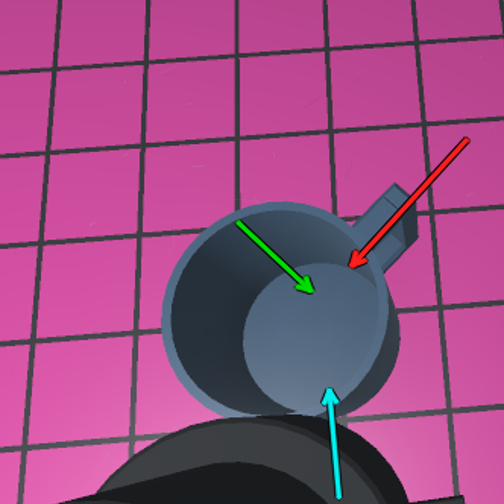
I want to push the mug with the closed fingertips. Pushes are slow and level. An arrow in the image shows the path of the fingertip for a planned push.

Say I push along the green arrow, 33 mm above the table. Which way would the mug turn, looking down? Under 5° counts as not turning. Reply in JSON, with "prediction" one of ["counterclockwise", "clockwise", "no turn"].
{"prediction": "clockwise"}
